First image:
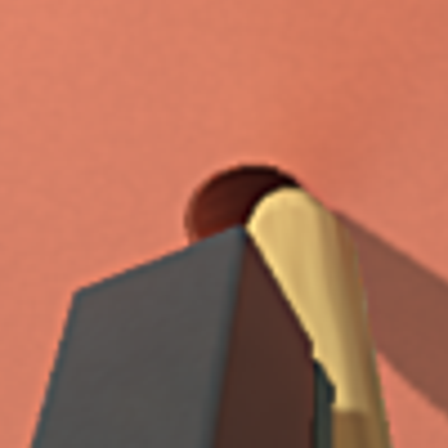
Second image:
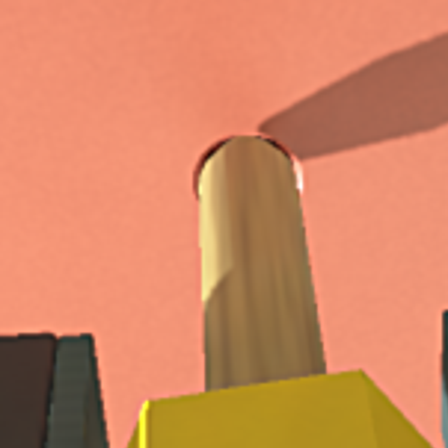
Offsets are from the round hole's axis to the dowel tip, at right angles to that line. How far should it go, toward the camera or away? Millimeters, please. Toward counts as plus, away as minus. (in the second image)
-2.7 mm
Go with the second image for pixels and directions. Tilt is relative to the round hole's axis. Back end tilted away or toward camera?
toward
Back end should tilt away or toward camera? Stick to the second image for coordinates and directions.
away
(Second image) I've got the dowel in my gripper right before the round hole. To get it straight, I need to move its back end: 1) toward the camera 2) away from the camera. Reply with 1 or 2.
2
